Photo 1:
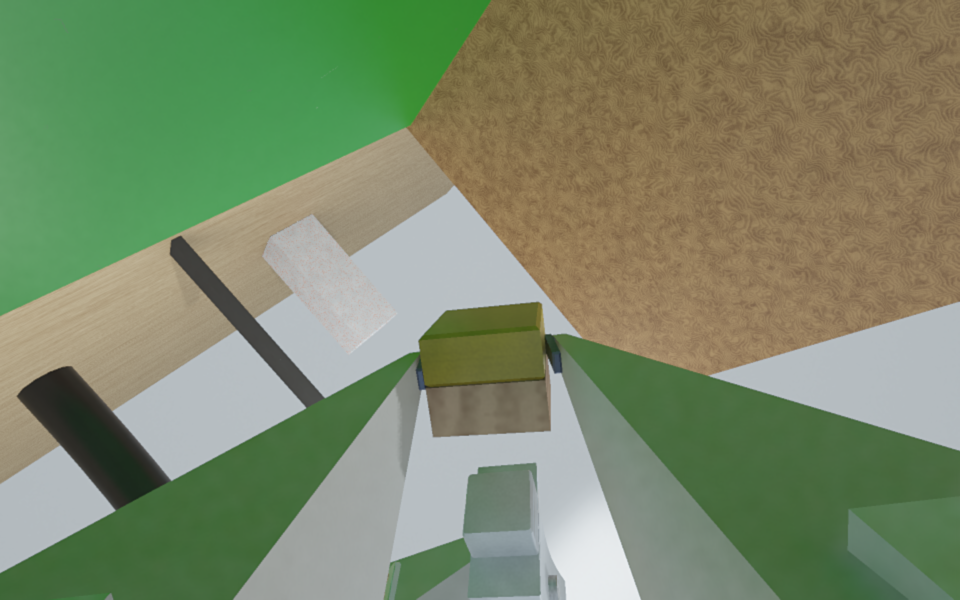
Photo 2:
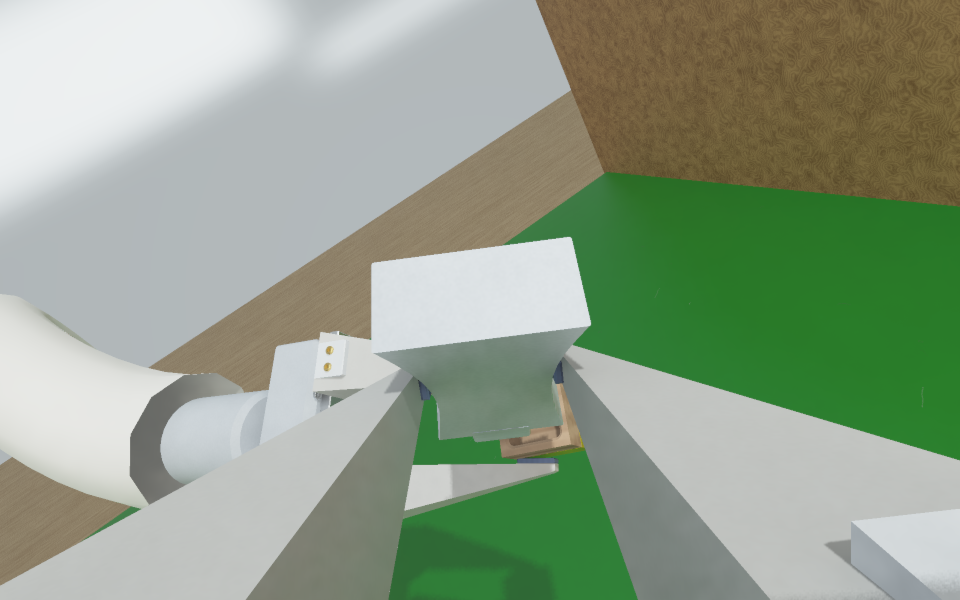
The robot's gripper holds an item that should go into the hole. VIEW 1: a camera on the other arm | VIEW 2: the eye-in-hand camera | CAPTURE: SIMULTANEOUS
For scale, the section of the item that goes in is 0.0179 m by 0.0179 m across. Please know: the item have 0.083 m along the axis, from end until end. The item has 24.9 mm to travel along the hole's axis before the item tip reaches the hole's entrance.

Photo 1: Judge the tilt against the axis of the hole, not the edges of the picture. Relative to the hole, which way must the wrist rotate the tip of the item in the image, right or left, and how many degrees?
Right, 6 degrees
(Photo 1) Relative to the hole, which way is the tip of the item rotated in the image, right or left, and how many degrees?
Left, 6 degrees
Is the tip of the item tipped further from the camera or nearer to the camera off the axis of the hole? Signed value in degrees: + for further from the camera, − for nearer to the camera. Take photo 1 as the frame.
-24
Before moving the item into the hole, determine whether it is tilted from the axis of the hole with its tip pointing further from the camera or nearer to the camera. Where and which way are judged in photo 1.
Nearer
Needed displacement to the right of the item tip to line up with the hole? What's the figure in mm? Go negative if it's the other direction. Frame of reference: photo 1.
3
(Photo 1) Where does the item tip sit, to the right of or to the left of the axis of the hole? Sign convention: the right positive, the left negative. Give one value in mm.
-3
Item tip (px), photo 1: [497, 500]
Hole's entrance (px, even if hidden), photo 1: [497, 409]
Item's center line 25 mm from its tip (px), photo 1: [514, 550]
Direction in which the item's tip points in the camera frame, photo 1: [-0.21, -0.81, -0.55]
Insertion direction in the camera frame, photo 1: [-0.12, -0.98, -0.17]
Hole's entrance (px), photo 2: [529, 413]
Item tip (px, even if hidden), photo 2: [499, 411]
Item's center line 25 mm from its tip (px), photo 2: [494, 389]
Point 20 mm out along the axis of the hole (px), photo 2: [505, 405]
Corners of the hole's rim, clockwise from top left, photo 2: [501, 392], [550, 380], [560, 436], [508, 446]
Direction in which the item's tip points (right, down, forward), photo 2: [0.08, 0.46, 0.88]
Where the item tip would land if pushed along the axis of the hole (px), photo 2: [529, 421]
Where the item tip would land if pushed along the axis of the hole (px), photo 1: [485, 410]
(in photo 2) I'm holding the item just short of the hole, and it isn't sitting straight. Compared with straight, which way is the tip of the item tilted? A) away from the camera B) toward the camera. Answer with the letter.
A
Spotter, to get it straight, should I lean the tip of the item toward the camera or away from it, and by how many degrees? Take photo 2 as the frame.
Toward the camera, 21°
